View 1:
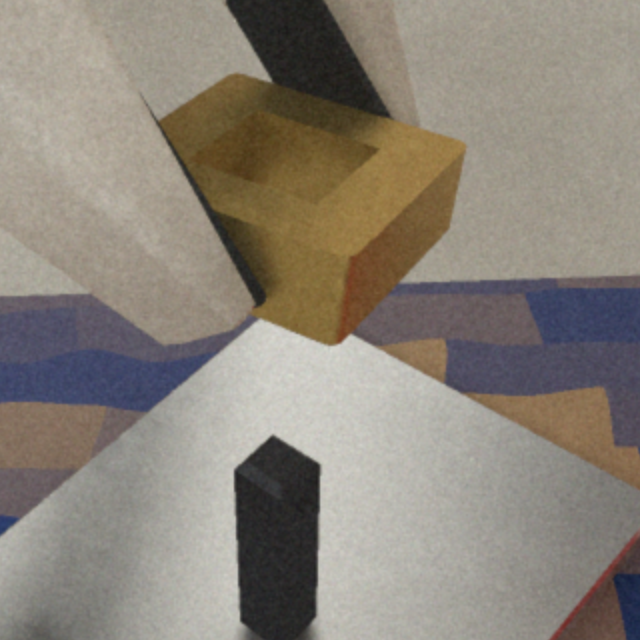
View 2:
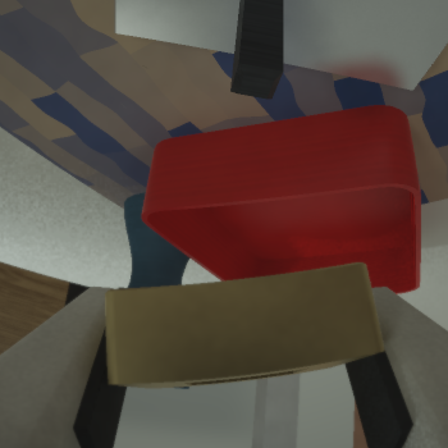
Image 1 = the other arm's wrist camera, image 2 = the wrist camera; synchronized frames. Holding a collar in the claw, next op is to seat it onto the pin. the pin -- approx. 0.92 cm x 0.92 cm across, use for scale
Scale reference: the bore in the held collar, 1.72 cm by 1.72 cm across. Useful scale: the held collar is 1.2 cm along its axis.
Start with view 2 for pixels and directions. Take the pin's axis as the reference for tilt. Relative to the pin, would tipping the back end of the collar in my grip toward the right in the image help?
No
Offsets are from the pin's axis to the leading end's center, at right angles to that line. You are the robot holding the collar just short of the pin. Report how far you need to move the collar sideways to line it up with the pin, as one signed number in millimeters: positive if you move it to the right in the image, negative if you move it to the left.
+0.9 mm
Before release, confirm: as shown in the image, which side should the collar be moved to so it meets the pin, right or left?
Right
